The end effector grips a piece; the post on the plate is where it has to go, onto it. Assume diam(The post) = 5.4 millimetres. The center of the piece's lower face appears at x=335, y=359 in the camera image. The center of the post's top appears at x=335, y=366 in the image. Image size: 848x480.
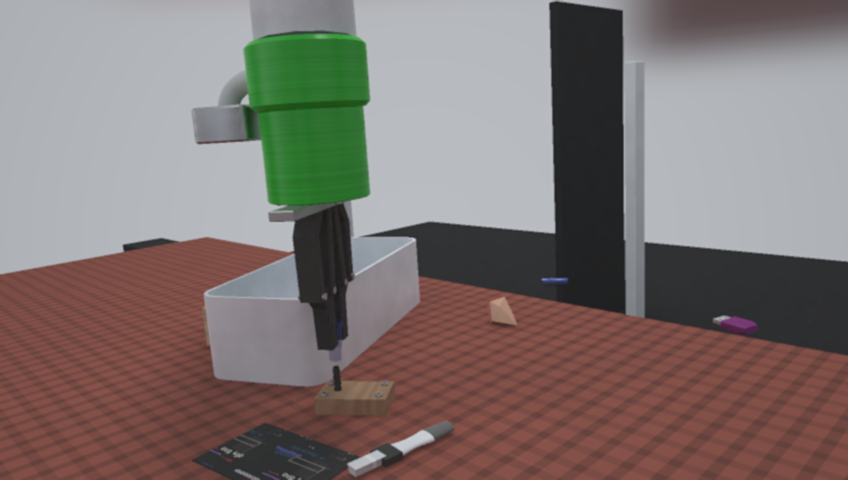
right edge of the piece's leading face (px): x=341, y=359
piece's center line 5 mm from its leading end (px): x=335, y=352
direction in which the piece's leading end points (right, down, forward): [-0.05, 0.98, 0.21]
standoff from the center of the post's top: 5 mm
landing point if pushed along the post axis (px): x=335, y=366
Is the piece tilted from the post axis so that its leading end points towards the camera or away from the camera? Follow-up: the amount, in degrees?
away, 2°
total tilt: 7°
